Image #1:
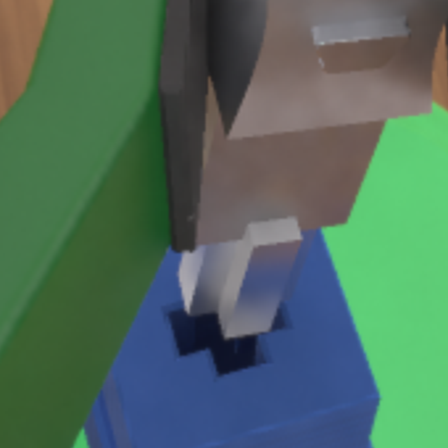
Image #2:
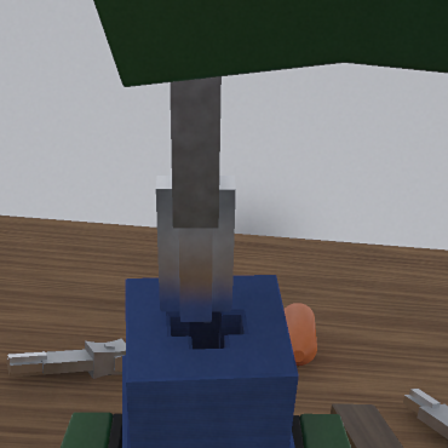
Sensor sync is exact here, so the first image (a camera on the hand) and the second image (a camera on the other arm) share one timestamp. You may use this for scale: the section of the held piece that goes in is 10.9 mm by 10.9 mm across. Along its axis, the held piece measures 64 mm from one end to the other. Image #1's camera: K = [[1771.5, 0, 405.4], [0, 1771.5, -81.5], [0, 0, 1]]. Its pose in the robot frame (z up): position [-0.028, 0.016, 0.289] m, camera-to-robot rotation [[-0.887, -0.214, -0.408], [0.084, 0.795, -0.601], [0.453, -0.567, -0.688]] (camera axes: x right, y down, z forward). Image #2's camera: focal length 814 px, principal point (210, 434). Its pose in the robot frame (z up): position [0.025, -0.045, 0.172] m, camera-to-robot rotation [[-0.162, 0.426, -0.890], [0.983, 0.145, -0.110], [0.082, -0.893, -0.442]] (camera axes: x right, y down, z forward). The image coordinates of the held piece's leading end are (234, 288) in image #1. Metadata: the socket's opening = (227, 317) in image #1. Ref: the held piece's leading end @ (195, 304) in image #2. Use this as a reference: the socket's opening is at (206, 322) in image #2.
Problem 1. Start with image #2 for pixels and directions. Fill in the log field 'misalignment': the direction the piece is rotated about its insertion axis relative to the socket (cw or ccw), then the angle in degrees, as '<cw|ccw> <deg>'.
cw 3.6
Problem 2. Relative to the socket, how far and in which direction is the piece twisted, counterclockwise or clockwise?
It's twisted 3.6° clockwise.
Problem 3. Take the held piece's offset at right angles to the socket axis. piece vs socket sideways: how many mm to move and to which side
1.7 mm, right
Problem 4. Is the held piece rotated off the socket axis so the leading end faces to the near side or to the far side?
Near side
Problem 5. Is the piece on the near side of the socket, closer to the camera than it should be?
No
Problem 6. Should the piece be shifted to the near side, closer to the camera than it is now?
Yes
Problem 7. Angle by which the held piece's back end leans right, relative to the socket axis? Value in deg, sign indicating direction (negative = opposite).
-0.6
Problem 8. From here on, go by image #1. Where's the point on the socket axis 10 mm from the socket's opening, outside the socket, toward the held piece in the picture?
(230, 274)
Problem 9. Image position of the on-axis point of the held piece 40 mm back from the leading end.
(302, 69)
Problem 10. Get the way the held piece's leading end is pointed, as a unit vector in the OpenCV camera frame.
[-0.22, 0.63, 0.75]
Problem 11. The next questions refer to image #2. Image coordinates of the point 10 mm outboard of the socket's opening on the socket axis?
(207, 268)
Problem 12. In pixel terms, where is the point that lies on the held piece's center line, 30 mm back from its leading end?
(195, 103)
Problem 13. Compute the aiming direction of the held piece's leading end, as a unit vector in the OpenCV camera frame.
[-0.01, 0.77, 0.64]
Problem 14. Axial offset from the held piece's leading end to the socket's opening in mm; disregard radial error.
2.8 mm
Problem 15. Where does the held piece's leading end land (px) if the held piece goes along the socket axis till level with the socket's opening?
(195, 318)
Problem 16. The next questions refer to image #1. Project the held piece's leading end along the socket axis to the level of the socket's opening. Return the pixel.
(233, 300)
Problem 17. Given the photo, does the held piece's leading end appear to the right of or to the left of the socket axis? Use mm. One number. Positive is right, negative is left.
0.5
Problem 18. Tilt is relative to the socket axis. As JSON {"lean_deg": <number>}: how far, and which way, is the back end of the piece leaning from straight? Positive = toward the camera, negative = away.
{"lean_deg": -2.4}
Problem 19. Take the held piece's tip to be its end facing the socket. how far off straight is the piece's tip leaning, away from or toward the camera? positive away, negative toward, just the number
-2.4°
